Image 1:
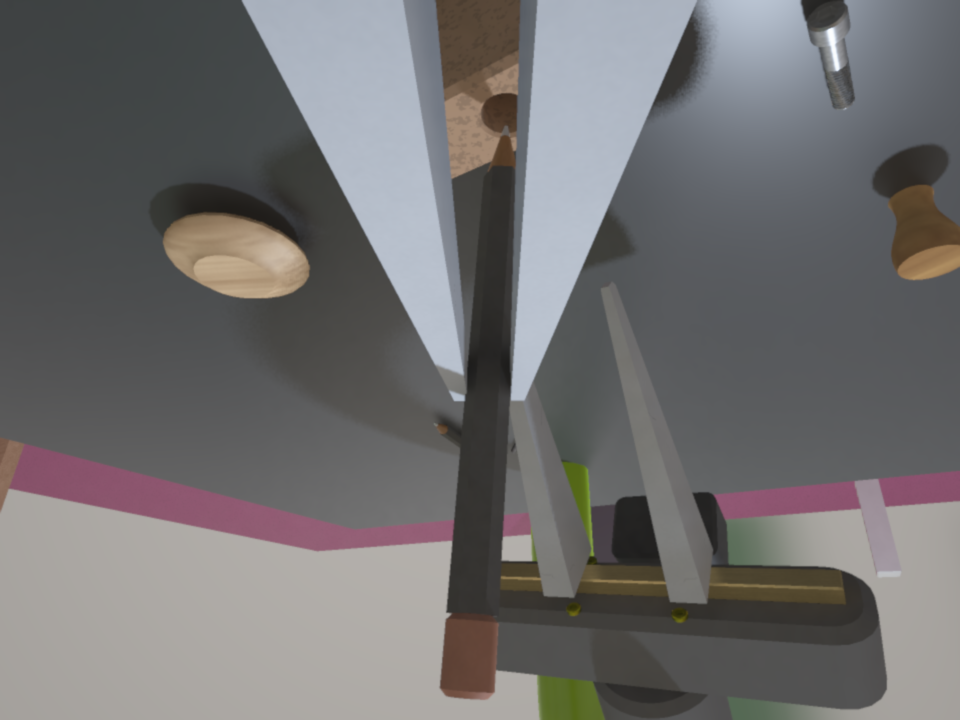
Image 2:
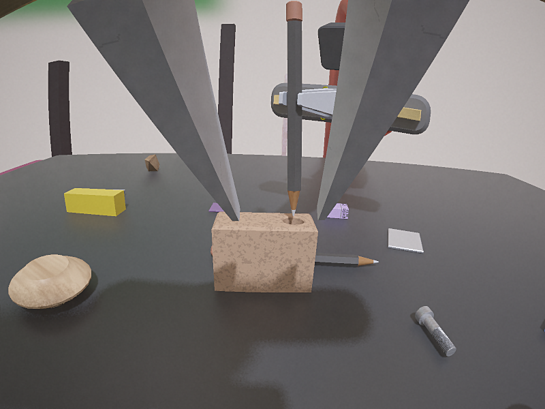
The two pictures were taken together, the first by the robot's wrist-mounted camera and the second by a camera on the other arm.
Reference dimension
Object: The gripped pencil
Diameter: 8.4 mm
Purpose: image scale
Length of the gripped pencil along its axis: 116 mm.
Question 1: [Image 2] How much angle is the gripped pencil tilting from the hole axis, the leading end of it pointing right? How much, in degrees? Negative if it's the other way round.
3
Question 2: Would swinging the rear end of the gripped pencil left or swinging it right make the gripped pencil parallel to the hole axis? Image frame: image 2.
Right
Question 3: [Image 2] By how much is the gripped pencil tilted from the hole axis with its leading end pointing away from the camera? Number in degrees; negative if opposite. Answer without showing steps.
-1
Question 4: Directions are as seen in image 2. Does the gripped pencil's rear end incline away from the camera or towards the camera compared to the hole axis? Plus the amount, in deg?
Away, 1°
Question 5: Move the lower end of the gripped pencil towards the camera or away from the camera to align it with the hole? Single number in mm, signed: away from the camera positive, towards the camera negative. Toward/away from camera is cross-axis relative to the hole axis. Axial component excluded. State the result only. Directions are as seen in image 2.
0.5
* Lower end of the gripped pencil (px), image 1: (506, 127)
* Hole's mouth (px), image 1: (506, 116)
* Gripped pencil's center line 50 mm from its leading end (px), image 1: (493, 316)
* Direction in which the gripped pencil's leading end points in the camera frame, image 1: [0.07, -0.90, 0.42]
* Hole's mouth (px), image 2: (293, 220)
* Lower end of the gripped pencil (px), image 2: (293, 215)
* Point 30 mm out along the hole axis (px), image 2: (296, 167)
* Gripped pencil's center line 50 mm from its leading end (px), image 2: (294, 124)
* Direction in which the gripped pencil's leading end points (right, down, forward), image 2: [0.00, 0.96, 0.30]
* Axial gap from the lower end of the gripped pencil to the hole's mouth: 2.8 mm
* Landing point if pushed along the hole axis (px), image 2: (293, 220)
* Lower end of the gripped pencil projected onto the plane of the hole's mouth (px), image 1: (506, 118)
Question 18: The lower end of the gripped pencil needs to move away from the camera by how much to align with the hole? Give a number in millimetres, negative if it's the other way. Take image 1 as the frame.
-0.5
